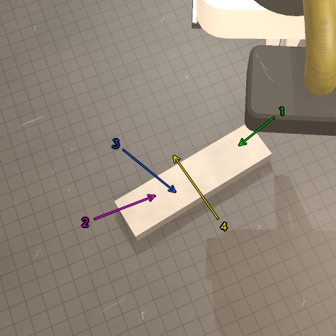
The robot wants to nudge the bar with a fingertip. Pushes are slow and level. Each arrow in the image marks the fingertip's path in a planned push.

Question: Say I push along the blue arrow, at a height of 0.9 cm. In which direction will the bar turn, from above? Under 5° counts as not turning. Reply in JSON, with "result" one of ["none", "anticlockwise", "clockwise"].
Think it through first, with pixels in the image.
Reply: The push goes from (123, 149) to (175, 191).
In the image, it goes mostly right.
The center of mass is at (194, 179).
The push's line passes below the center of mass.
Pushing right, below the center of mass, turns it counterclockwise.
Answer: {"result": "anticlockwise"}
